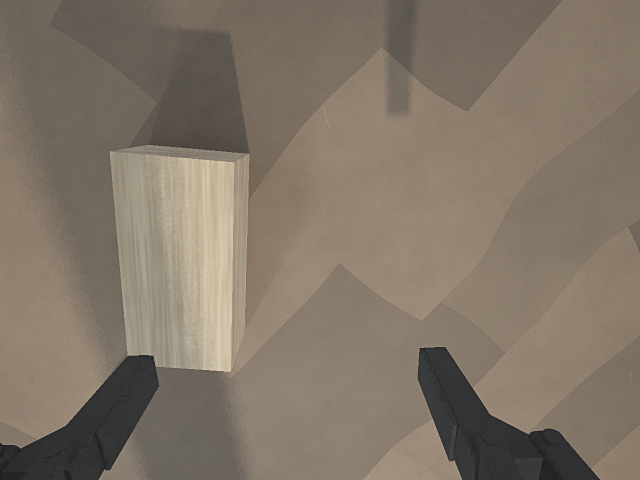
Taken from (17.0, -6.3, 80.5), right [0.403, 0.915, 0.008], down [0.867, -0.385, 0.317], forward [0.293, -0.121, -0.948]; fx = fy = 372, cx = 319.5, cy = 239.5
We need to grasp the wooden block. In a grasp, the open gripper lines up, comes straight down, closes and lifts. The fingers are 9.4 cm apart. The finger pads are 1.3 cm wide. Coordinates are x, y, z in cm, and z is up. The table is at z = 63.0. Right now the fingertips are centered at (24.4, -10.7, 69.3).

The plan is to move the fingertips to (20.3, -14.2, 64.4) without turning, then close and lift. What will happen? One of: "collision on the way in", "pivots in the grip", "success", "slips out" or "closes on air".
success

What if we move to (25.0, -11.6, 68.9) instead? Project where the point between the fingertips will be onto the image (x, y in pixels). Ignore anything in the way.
(273, 379)

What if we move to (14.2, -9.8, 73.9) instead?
(42, 36)

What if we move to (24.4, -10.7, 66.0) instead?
(292, 320)

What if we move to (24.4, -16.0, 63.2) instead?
(206, 327)

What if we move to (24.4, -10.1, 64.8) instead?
(307, 300)

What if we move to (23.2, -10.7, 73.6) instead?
(252, 442)
